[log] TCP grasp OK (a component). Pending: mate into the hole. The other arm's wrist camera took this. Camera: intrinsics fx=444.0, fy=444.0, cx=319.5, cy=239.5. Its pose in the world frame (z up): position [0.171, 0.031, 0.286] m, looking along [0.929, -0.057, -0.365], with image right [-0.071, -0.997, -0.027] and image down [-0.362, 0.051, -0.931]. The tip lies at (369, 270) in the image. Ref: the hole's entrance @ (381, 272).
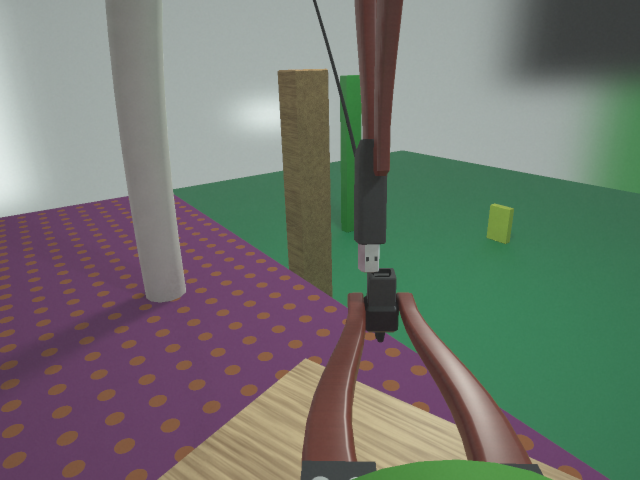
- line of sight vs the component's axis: 76°
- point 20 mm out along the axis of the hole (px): (382, 228)
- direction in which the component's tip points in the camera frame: [0.01, 0.98, 0.18]
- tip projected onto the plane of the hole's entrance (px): (369, 277)
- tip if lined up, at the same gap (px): (381, 266)
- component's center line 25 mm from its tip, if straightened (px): (370, 212)
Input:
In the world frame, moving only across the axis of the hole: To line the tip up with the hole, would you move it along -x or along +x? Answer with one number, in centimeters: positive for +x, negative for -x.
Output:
0.3
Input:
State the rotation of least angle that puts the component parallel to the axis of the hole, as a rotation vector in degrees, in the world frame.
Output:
[-2, -10, 0]
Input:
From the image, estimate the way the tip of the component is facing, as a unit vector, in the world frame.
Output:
[-0.19, 0.03, -0.98]
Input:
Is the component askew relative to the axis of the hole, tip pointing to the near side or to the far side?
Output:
near side
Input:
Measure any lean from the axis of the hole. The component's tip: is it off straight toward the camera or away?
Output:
Toward, by 10°.
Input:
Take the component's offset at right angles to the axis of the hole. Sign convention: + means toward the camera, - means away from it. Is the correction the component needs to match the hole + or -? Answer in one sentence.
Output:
The correction is -.
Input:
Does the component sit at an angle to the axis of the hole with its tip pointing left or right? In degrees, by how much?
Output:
0°
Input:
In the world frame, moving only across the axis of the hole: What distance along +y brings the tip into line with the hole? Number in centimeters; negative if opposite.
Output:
-0.6
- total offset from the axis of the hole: 0.7 cm
